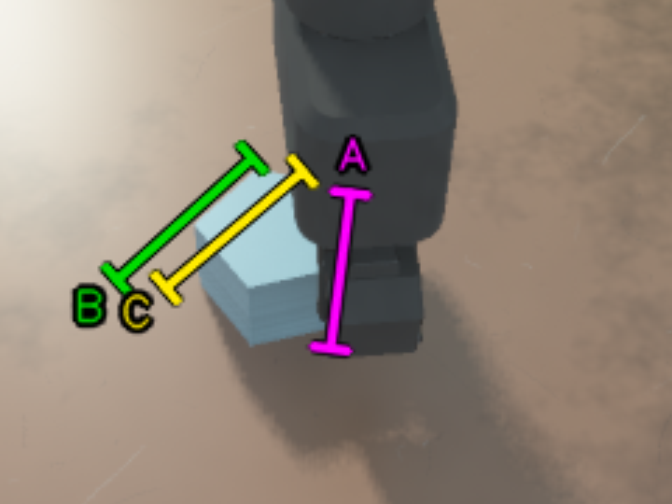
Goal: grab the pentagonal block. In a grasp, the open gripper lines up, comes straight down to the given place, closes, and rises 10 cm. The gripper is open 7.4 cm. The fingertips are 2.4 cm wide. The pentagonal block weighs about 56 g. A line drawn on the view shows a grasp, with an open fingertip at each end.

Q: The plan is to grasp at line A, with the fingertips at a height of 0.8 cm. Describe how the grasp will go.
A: It's held firmly, and lifts cleanly.
